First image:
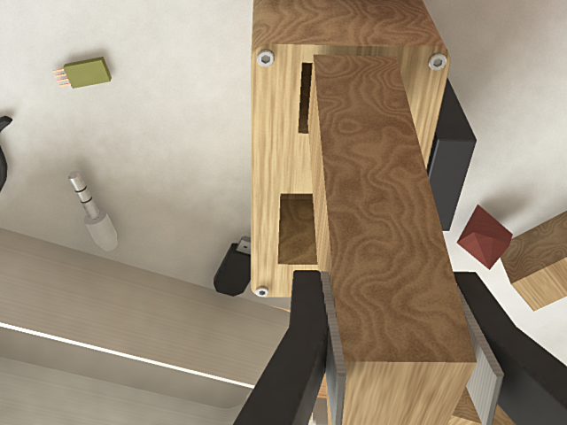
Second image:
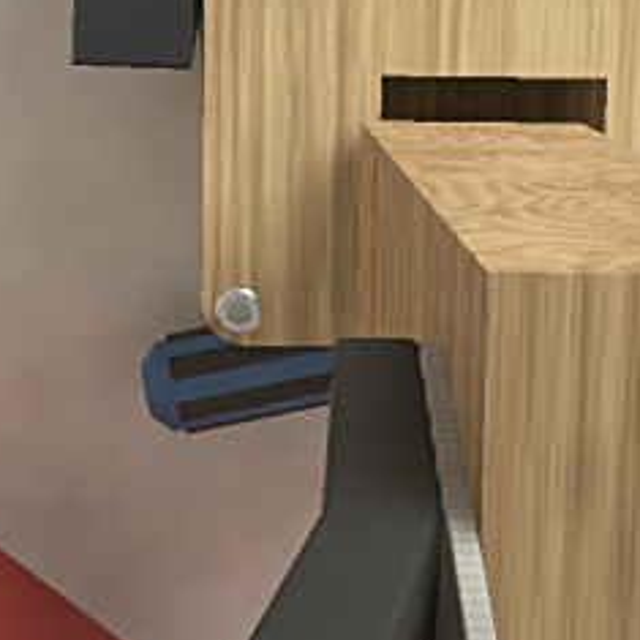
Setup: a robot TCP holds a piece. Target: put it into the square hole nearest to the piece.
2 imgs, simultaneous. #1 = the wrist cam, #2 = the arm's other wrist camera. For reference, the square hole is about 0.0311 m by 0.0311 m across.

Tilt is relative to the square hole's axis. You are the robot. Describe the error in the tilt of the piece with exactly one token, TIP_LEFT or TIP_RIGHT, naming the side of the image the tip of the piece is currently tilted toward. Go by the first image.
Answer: TIP_RIGHT

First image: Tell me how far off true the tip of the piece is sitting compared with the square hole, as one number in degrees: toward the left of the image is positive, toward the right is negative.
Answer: -1.6°

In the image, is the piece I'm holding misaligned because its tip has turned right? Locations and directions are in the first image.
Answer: Yes

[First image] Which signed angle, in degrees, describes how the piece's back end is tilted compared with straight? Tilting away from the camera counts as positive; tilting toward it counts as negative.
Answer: +4.9°

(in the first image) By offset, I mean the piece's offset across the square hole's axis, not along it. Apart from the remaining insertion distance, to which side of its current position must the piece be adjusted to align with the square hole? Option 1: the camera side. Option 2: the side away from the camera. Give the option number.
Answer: 2

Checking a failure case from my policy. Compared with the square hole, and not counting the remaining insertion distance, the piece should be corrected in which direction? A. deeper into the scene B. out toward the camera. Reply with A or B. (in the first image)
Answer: A

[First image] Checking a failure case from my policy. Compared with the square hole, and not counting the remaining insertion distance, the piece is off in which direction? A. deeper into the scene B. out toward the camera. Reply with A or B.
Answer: B

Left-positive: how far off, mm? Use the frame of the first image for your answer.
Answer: -5 mm
